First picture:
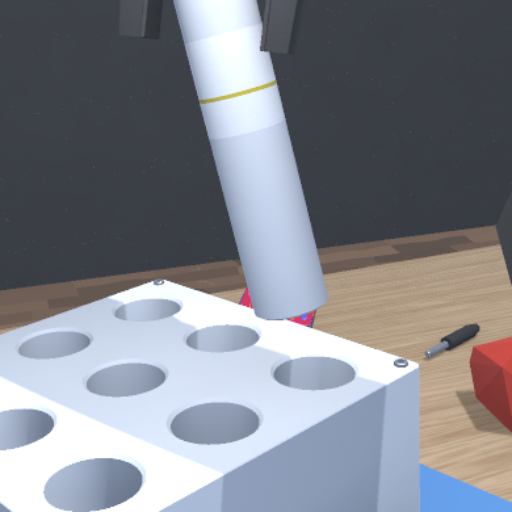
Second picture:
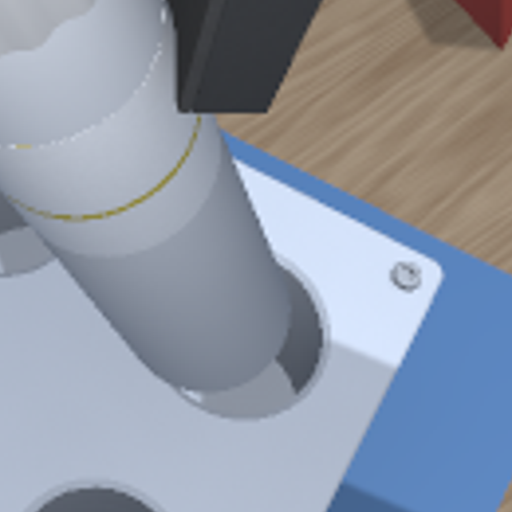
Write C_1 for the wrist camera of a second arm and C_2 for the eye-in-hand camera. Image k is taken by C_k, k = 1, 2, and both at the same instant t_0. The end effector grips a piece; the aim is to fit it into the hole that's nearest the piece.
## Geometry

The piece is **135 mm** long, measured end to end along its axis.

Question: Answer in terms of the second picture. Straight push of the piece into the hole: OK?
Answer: No. Tilt the piece's rear end 11.3 degrees right, pivoting on its tip. Shift the piece 5.4 mm right and 5.5 mm to the far side. Then push it straight in.
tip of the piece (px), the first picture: (291, 307)
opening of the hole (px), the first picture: (314, 370)
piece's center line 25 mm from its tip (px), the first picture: (275, 242)
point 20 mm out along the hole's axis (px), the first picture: (312, 320)
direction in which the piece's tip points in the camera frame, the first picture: [0.26, 0.95, 0.19]
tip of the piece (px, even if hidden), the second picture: (206, 310)
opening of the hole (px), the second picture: (236, 327)
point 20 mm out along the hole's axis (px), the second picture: (241, 295)
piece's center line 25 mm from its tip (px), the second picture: (176, 260)
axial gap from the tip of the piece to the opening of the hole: 26.4 mm
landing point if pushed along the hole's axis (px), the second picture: (202, 352)
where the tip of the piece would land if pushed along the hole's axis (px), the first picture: (295, 374)
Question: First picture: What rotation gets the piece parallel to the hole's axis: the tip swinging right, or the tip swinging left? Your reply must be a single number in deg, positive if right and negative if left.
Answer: -10.9
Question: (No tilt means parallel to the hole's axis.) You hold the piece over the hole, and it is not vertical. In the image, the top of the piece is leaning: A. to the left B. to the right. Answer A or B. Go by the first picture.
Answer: A
